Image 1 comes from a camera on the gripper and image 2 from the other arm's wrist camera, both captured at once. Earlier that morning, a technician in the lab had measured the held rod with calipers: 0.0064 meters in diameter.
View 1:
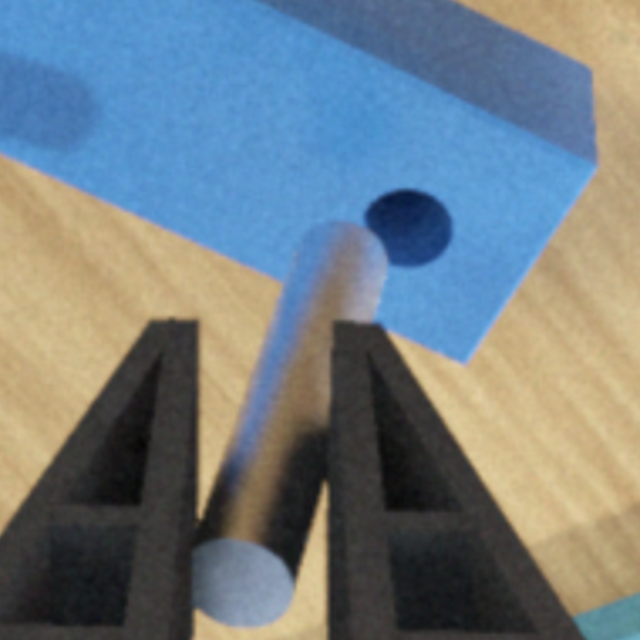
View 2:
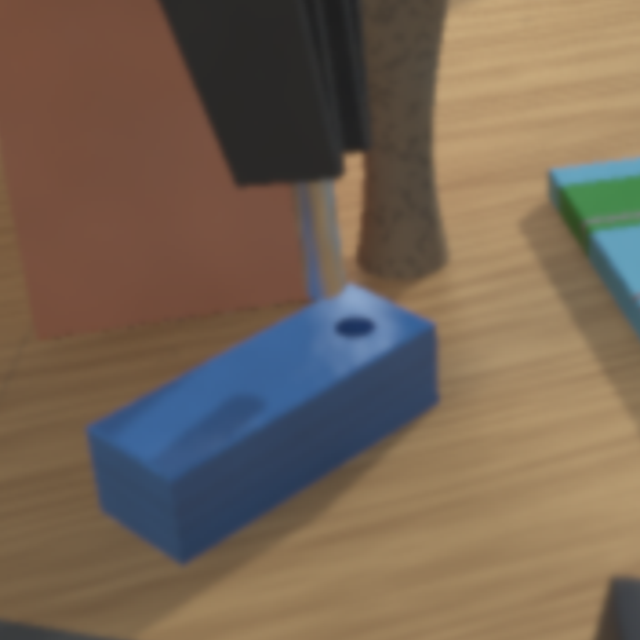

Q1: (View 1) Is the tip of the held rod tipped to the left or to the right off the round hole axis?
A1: Right
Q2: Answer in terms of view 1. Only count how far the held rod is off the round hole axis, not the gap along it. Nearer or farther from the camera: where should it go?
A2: farther
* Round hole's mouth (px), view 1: (407, 229)
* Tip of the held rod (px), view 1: (341, 261)
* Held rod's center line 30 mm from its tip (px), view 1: (254, 530)
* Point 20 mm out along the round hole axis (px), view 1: (396, 388)
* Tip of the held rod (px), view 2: (325, 287)
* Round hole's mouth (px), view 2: (355, 326)
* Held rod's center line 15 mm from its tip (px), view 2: (314, 204)
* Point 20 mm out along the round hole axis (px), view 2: (347, 213)
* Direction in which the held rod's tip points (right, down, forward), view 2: [0.08, 0.78, 0.62]
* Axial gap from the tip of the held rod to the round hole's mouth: 9.1 mm
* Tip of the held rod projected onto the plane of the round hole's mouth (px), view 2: (329, 338)
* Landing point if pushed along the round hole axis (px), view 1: (348, 193)
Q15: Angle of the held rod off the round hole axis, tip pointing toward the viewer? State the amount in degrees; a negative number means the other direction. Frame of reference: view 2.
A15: -6
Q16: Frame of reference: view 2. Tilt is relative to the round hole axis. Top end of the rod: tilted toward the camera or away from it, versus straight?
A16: Toward
